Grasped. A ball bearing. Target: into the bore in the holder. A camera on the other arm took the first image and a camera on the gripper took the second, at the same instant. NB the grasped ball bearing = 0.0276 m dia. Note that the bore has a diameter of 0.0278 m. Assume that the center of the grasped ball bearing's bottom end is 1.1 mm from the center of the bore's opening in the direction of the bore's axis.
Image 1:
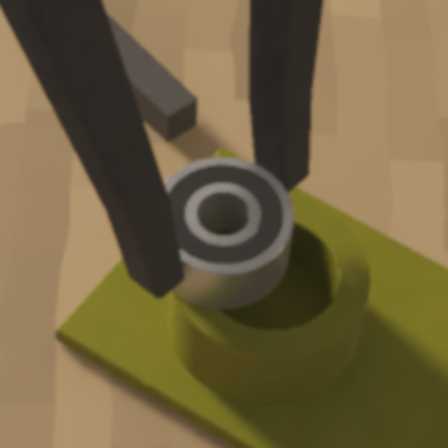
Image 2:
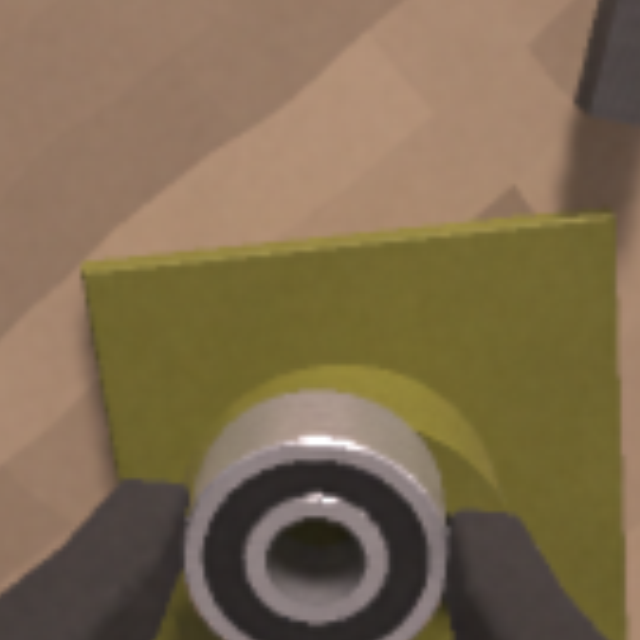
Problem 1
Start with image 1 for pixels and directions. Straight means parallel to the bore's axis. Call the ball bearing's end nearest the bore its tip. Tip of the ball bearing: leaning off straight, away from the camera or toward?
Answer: Away
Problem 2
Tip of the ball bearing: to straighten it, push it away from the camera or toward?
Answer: Toward
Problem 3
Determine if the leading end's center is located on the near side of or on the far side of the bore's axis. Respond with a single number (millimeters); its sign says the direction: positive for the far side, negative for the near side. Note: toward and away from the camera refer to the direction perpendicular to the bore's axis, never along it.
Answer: 3.3
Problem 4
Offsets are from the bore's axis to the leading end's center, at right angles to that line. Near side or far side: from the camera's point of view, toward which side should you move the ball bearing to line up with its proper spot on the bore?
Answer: Near side
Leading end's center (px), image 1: (220, 250)
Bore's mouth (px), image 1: (270, 272)
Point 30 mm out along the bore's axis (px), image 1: (283, 173)
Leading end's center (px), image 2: (319, 505)
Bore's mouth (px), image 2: (347, 583)
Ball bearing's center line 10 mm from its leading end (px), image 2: (317, 548)
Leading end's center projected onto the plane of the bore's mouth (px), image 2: (319, 500)
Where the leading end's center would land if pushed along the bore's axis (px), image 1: (220, 254)
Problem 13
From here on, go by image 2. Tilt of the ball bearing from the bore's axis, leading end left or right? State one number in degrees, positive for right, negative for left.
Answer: 4
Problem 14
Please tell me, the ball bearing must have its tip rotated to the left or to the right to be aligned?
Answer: To the left.
